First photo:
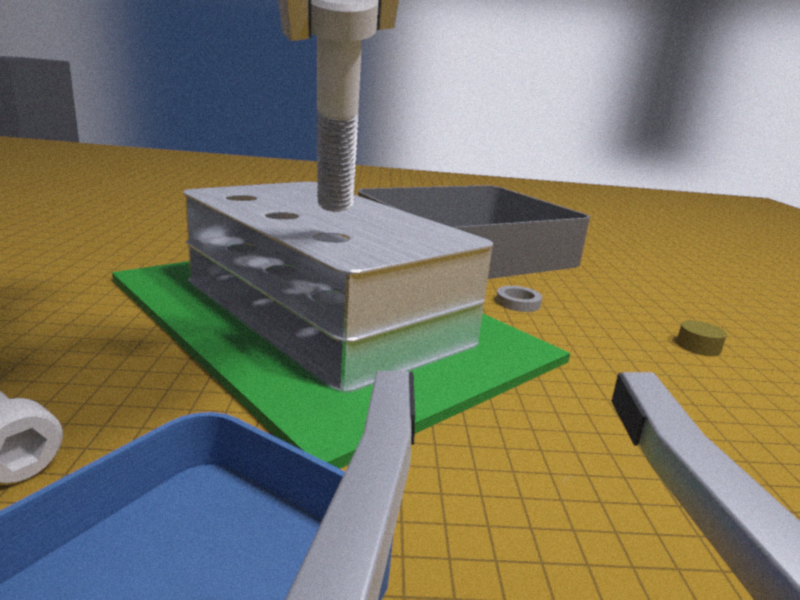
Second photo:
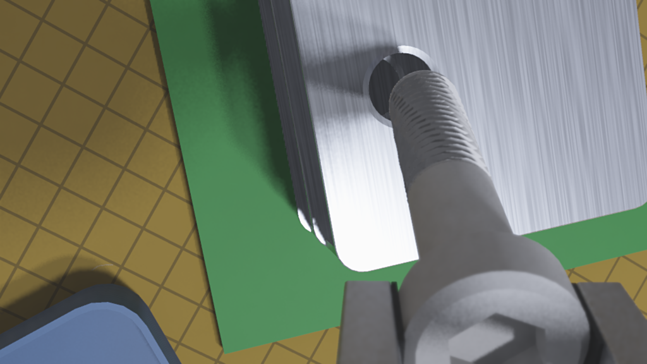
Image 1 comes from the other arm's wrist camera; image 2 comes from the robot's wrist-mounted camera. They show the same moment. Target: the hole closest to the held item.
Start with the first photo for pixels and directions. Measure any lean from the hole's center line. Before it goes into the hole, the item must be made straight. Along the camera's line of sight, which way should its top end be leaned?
Away from the camera

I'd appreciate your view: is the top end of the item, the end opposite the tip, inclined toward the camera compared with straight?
Yes

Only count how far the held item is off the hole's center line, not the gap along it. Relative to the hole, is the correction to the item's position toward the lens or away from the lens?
Away from the lens

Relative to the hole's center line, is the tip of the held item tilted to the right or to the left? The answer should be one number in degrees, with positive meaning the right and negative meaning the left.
0.6

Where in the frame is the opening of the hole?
(331, 236)

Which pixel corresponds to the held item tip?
(335, 202)

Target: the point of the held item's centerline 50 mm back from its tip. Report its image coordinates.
(337, 118)

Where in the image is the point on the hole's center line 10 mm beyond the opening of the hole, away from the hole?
(332, 219)

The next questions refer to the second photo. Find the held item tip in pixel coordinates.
(422, 101)

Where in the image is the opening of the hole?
(403, 87)

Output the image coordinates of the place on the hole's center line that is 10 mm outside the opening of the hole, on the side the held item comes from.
(413, 88)

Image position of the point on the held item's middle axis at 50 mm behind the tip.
(448, 187)

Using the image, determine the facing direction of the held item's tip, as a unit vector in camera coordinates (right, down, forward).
[0.00, -0.48, 0.88]

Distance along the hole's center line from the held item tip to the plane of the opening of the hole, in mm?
20.1 mm

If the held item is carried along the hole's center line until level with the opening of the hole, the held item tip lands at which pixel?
(401, 100)

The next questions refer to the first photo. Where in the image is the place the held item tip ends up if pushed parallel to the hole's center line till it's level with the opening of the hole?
(333, 238)

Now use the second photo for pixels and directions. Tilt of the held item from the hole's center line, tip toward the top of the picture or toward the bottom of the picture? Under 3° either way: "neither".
up

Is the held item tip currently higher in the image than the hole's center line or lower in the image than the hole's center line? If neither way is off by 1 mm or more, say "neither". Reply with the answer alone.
lower

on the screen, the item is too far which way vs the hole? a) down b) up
a
